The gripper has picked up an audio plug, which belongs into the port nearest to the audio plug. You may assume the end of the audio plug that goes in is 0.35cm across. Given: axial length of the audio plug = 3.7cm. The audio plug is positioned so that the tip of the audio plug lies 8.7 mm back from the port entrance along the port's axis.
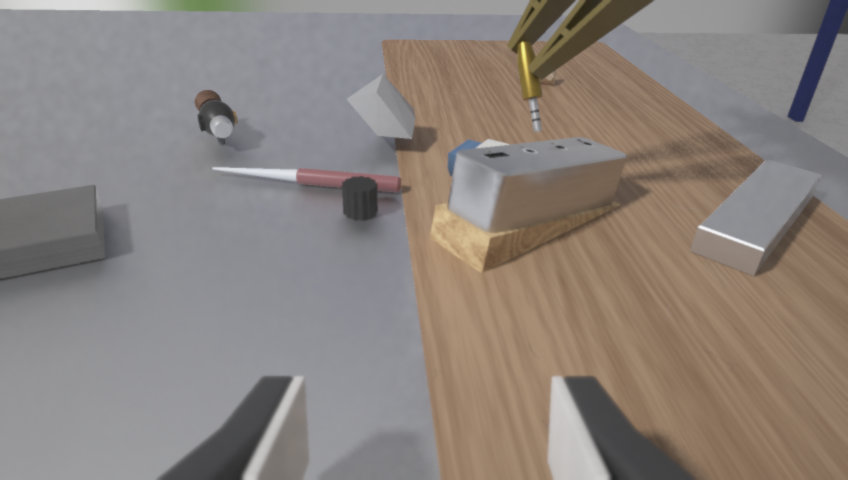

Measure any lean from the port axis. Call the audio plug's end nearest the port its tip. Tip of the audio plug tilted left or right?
Right
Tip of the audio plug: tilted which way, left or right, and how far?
22.8° to the right
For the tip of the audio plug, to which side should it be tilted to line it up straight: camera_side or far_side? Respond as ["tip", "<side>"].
["tip", "far_side"]
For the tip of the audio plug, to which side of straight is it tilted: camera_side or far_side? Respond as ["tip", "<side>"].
["tip", "camera_side"]
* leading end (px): x=537, y=131
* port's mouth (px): x=530, y=151
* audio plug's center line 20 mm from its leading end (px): x=530, y=83
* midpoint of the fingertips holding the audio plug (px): x=524, y=62
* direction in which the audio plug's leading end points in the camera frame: [0.17, 0.98, 0.05]
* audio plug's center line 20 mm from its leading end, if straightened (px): x=549, y=83
